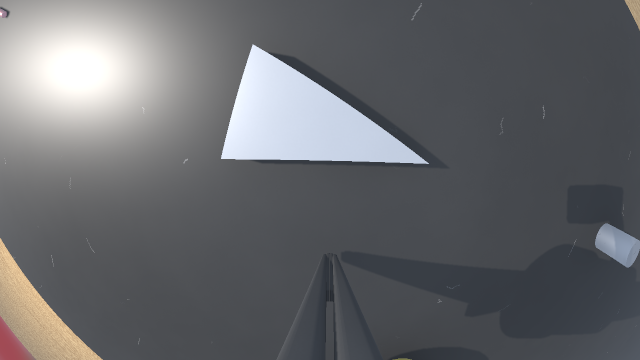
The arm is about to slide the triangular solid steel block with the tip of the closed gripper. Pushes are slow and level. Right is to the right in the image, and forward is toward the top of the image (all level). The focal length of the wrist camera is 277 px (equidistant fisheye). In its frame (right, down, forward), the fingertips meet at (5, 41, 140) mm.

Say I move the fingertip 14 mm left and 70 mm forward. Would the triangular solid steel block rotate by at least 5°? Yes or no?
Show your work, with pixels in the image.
The push goes from (329, 258) to (300, 121).
In the image, it goes mostly up.
The center of mass is at (301, 120).
The push's line passes through the center of mass.
Pushing up, through the center of mass, slides it with almost no turn.
Answer: No

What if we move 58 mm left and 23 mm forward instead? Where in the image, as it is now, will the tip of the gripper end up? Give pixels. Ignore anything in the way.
(217, 215)
